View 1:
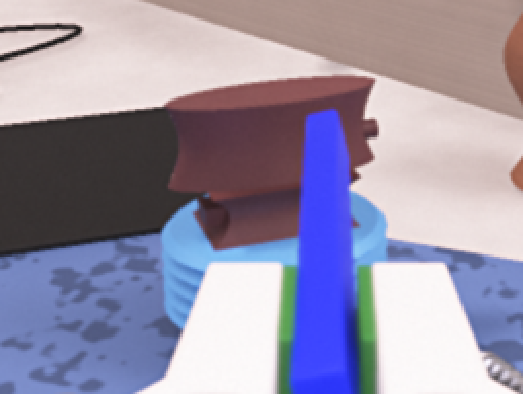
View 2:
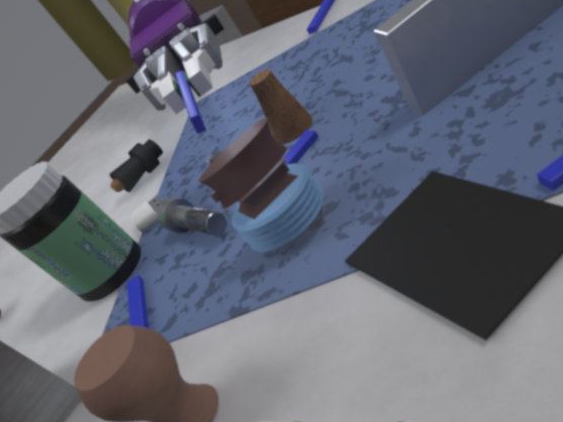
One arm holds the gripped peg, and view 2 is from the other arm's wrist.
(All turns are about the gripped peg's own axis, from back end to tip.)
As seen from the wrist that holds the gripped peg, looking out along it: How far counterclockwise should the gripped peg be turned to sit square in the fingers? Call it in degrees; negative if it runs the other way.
-13
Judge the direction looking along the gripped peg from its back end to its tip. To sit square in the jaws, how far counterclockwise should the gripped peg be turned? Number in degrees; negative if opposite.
-13
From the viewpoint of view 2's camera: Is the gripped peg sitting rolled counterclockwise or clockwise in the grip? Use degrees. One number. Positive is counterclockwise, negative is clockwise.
-13
